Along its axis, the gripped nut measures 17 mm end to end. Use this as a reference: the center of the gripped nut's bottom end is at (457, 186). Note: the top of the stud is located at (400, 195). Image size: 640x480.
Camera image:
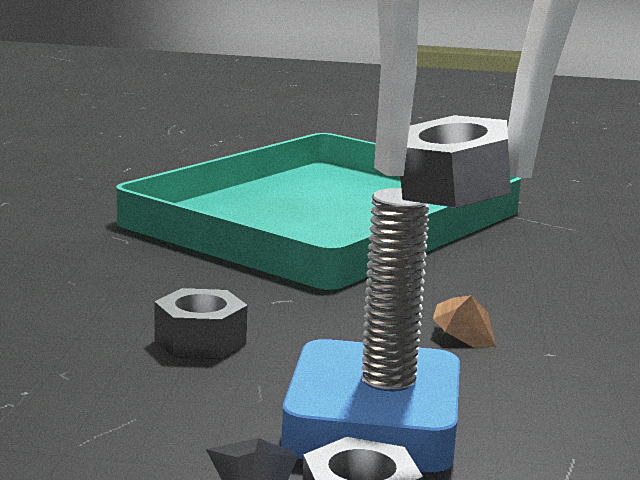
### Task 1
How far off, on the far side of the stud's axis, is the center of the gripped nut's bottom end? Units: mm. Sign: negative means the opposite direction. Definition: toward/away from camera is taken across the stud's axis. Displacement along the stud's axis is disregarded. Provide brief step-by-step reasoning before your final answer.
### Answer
Lower end at (457, 186), stud at (400, 195)
Gap along the axis ≈ 13.4 mm
Pushed straight on, it lands at (453, 228)
Its miss has a component of 29.0 px to the near side
Scale that way ≈ 0.9 px/mm
Offset = 29.0 / 0.9 = 32.2 mm
Answer: -32.2
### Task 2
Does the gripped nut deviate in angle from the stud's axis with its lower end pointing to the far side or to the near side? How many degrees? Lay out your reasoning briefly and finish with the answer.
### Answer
If it were straight, the gripped nut would be seen about 75° from end-on
It's seen about 70° from end-on
Its top leans 75 - 70 = 5° to the near side, so its lower end points to the far side
Answer: 5° to the far side
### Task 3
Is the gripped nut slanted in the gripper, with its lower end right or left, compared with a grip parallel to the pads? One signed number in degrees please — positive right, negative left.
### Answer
13
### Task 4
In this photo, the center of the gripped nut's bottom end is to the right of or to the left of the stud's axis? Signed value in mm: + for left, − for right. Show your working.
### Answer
Lower end at (457, 186), stud at (400, 195)
Gap along the axis ≈ 13.4 mm
Pushed straight on, it lands at (453, 228)
Its miss has a component of 54.8 px right
Scale that way ≈ 3.15 px/mm
Offset = 54.8 / 3.15 = 17.4 mm
Answer: -17.4
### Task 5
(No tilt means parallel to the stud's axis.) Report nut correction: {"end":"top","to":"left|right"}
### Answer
{"end":"top","to":"right"}
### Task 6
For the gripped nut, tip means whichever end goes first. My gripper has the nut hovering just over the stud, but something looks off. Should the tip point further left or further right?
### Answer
Further left.
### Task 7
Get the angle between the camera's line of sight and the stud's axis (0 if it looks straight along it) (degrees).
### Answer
74
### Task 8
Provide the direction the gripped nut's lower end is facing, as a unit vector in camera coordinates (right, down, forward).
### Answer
[0.11, 0.92, 0.37]
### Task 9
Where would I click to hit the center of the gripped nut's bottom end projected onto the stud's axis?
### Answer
(403, 156)
